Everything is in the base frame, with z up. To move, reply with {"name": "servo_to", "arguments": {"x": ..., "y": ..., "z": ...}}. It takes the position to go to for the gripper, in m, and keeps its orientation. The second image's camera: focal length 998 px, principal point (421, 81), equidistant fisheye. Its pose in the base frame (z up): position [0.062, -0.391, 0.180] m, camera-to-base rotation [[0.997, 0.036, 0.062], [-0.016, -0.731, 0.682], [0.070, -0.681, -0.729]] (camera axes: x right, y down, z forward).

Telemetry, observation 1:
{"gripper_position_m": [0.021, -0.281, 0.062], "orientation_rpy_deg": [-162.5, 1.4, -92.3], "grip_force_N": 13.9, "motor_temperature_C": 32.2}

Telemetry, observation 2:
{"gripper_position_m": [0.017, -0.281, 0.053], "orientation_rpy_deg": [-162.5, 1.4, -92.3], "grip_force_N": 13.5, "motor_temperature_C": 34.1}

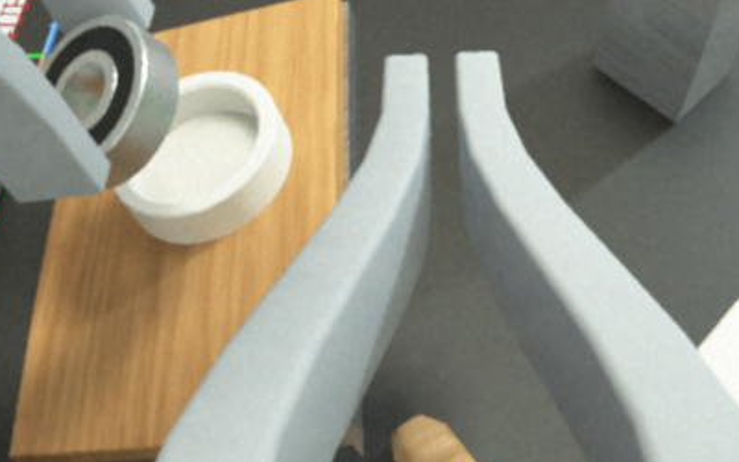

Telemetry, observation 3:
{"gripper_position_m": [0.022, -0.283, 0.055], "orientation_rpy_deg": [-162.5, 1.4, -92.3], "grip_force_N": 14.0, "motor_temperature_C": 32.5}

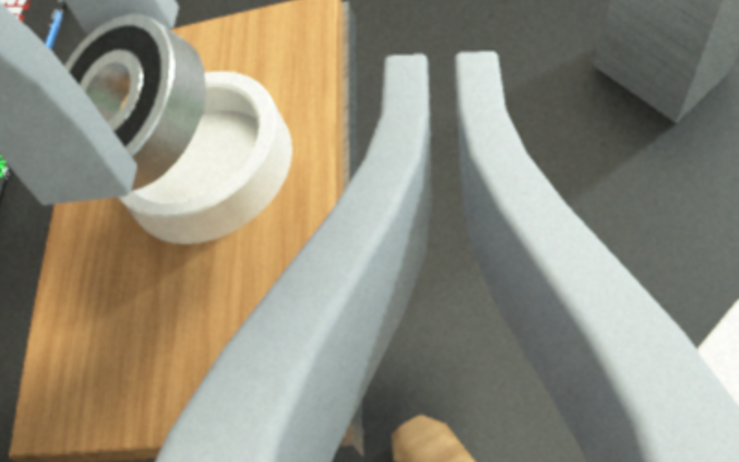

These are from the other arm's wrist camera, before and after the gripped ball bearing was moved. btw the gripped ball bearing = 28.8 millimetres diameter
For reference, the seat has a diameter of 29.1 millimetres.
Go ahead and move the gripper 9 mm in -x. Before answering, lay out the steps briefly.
Now at [0.022, -0.283, 0.055]
Move by [-0.009, 0.000, 0.000]
x: 0.022 - 0.009 = 0.013
y: -0.283 + 0.000 = -0.283
z: 0.055 + 0.000 = 0.055
Answer: {"name": "servo_to", "arguments": {"x": 0.013, "y": -0.283, "z": 0.055}}

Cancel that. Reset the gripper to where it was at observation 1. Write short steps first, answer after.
Now at [0.022, -0.283, 0.055]
Move by [-0.001, 0.002, 0.007]
x: 0.022 - 0.001 = 0.021
y: -0.283 + 0.002 = -0.281
z: 0.055 + 0.007 = 0.062
Answer: {"name": "servo_to", "arguments": {"x": 0.021, "y": -0.281, "z": 0.062}}
